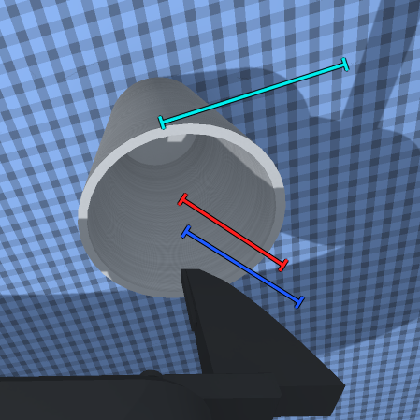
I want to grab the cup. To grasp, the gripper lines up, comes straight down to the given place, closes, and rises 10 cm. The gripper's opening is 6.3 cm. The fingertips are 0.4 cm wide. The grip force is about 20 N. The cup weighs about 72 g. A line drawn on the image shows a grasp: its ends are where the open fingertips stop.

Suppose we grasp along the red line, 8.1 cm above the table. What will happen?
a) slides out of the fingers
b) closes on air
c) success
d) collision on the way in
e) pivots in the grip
c
